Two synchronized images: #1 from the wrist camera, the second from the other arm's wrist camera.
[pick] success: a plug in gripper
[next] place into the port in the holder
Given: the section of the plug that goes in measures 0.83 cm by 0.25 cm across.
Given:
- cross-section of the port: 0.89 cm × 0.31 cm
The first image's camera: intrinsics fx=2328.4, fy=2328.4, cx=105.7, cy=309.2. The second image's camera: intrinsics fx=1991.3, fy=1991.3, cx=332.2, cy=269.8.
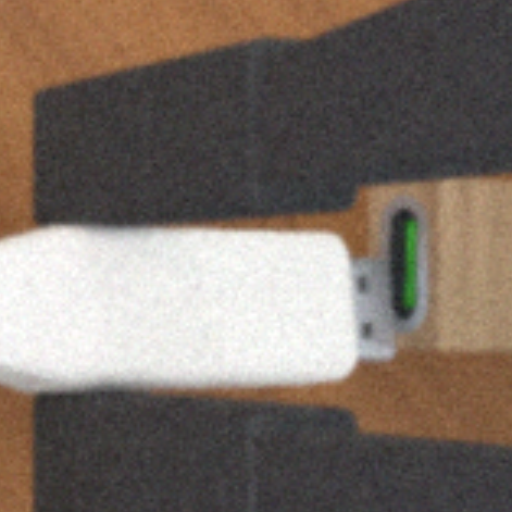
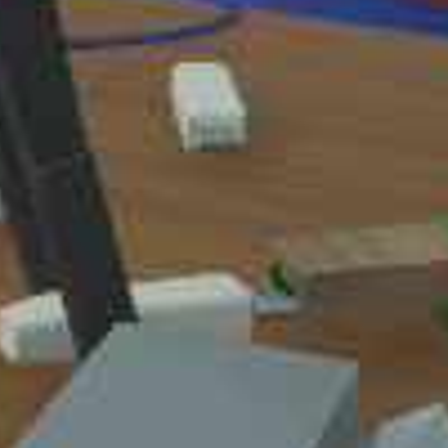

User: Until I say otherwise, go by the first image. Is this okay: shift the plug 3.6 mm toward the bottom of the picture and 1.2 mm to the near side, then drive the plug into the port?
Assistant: No. That move goes the wrong way. Roll the plug 7 deg clockwise, as seen from its rear end. Move the plug 3.6 mm toward the top of the picture and 1.2 mm to the near side. Then push it straight in.

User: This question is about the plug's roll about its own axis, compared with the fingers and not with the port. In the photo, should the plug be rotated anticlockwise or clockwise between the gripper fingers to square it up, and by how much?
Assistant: It should be rotated 7° clockwise between the fingers.

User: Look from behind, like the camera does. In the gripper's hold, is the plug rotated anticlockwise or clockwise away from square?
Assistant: It's rotated anticlockwise by 7 degrees.
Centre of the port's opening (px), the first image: (403, 264)
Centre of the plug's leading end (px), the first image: (382, 309)
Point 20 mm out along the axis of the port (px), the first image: (215, 256)
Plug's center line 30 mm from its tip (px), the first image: (88, 309)
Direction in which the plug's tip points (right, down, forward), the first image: [0.77, 0.00, 0.64]
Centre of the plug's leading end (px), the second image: (286, 301)
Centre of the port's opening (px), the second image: (282, 281)
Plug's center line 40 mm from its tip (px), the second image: (7, 335)
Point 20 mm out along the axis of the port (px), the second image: (148, 297)
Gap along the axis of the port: 0.9 mm
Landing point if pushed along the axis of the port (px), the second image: (292, 300)
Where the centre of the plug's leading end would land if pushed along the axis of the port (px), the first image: (390, 309)
